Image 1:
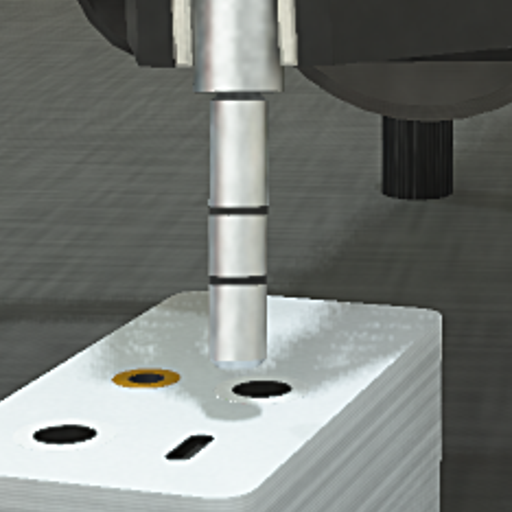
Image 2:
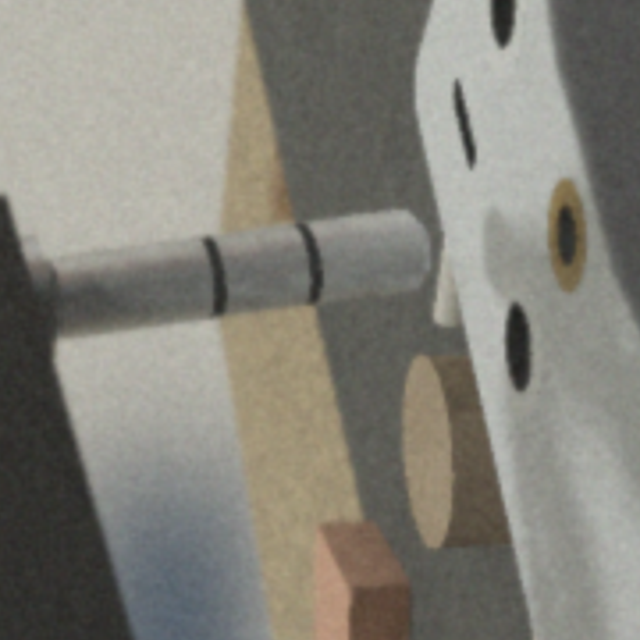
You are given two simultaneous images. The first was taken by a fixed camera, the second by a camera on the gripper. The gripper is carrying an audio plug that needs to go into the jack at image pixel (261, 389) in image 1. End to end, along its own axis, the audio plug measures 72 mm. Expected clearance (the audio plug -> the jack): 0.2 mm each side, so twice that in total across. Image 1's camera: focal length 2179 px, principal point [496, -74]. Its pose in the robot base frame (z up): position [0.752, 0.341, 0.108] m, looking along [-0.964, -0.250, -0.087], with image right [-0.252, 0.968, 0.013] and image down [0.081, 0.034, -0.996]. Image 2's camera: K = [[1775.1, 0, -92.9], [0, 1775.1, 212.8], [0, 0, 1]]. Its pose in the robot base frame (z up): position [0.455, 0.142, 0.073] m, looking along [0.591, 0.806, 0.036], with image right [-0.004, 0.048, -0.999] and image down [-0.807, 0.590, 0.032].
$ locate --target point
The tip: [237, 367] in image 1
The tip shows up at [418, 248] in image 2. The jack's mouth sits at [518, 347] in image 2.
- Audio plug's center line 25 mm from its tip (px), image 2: [105, 291]
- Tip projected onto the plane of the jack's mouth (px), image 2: [489, 245]
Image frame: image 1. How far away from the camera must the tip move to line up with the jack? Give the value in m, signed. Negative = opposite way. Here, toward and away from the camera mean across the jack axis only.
0.0094
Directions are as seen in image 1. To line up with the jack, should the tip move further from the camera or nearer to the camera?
Further
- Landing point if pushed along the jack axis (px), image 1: [237, 415]
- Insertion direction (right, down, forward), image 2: [1.00, -0.03, -0.04]
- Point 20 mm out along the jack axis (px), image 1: [262, 216]
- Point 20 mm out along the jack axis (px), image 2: [245, 354]
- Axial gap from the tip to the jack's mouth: 0.0054 m
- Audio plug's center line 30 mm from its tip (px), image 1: [239, 92]
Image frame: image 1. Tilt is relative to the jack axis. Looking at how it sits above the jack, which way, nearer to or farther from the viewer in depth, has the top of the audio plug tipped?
Away from the viewer
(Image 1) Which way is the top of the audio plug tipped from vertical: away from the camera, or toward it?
away
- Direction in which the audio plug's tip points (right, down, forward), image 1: [0.01, 1.00, -0.10]
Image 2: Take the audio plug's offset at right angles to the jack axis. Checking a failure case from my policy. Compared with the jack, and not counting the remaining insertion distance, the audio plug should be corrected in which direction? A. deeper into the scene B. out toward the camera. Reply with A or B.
B
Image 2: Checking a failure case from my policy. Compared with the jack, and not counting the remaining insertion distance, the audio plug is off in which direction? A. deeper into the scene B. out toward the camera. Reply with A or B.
A
